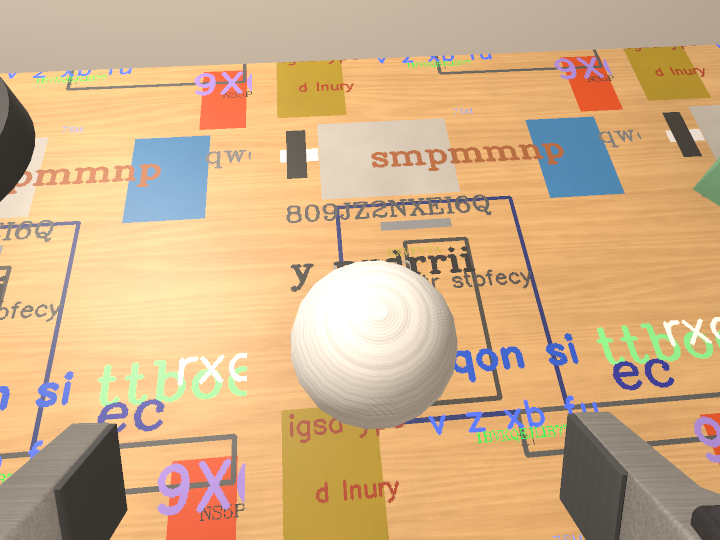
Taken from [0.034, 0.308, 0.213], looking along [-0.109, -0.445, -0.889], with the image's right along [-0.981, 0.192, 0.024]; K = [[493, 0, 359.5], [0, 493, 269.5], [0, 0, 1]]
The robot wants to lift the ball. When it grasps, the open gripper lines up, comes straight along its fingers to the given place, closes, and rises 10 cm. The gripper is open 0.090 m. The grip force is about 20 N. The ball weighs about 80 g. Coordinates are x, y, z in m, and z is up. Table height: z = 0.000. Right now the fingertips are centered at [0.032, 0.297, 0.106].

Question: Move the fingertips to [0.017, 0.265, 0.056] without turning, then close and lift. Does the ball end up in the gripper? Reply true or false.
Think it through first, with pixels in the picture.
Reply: Open fingertips: [234, 369] and [509, 364]
Their height above the table: 0.056 m
Way in: clear.
The fingers overlap it by 0.002 m from their tips.
They meet a corner or a slope.
That's too steep for friction to hold.
Answer: false

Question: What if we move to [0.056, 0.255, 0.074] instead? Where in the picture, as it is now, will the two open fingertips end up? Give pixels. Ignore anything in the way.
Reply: [86, 344] and [394, 339]
